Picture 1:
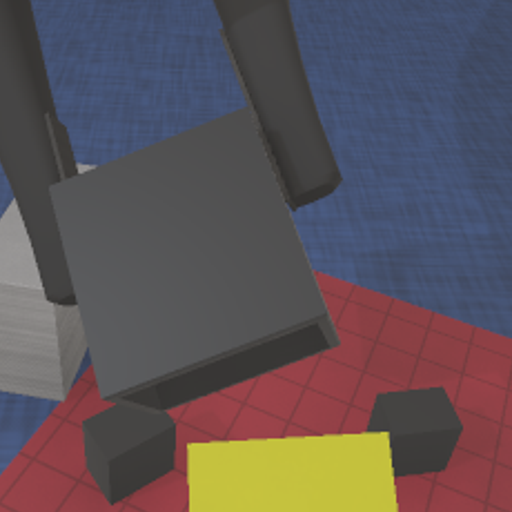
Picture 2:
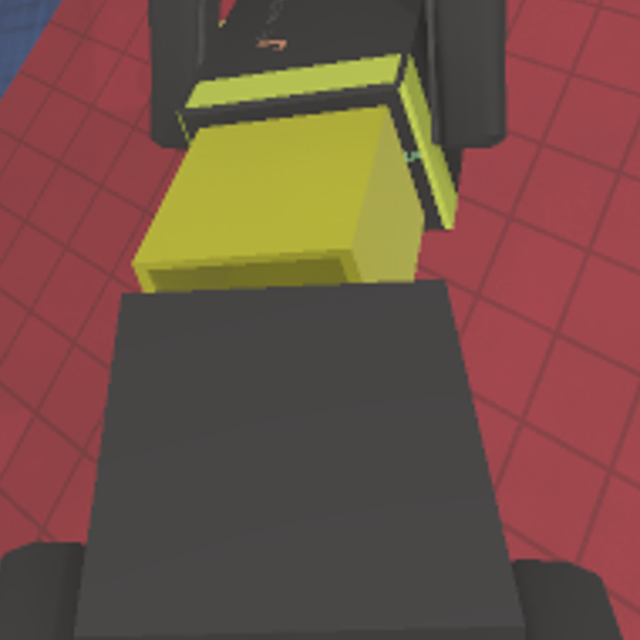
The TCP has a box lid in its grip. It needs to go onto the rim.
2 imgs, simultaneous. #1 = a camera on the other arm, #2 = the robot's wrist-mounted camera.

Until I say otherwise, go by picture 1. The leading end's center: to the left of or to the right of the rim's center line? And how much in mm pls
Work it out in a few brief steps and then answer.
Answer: Leading end at (232, 370), rim at (281, 441)
Gap along the axis ≈ 8.1 mm
Pushed straight on, it lands at (236, 443)
Its miss has a component of 45.5 px to the left
Scale that way ≈ 8.74 px/mm
Offset = 45.5 / 8.74 = 5.2 mm
So: Left, 5.2 mm
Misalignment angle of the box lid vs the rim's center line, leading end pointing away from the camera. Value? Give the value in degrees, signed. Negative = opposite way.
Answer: -3
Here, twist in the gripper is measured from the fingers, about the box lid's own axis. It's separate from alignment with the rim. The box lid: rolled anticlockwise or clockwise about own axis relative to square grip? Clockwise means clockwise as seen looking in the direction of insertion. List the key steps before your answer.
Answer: Across its leading end, its midline runs from (131, 409) to (336, 331)
Square in the fingers, that would run from (135, 410) to (334, 329)
So it's rolled about 6° anticlockwise
So: Anticlockwise
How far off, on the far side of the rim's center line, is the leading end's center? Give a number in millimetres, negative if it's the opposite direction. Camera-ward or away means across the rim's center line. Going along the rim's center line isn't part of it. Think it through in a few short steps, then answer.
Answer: Picture 1: leading end at (232, 370), rim at (281, 441)
Picture 2: leading end at (288, 370), rim at (261, 318)
Let g be the gap along the axis, d the offset away from picture 1's camera, and s the offset to the right in picture 1
s ≈ -5.2 mm
In picture 1 it looks 8.2 mm out along the axis: 1.0 g - 0.05 d = 8.2
In picture 2 it looks 2.9 mm out along the axis: 0.74 g + 0.6 d + 0.32 s = 2.9
Solving: g = 8.1 mm, d = -2.4 mm
So: -2.4
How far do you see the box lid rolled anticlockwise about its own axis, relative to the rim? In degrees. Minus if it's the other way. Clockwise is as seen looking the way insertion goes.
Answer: -15
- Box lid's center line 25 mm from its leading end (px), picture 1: (173, 187)
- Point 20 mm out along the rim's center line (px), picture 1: (269, 275)
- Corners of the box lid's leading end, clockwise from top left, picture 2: (121, 290), (444, 276), (447, 445), (146, 456)
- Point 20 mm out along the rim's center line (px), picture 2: (195, 517)
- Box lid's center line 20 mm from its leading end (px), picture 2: (300, 618)
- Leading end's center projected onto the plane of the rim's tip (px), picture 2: (309, 298)
